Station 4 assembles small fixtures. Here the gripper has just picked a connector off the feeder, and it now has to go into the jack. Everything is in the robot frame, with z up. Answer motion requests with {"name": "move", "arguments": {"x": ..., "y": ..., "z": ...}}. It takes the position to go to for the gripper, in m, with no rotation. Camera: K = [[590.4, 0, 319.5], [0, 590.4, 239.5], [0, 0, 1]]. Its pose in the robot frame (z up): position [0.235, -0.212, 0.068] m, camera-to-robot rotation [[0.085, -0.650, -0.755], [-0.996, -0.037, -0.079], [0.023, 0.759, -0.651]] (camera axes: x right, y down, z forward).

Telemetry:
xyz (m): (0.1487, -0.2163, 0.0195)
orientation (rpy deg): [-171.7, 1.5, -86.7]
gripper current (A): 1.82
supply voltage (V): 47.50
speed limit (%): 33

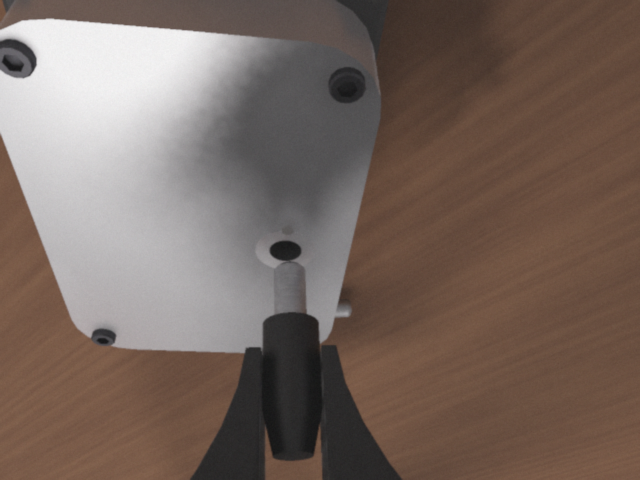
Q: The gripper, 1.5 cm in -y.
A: {"name": "move", "arguments": {"x": 0.1487, "y": -0.2313, "z": 0.0195}}
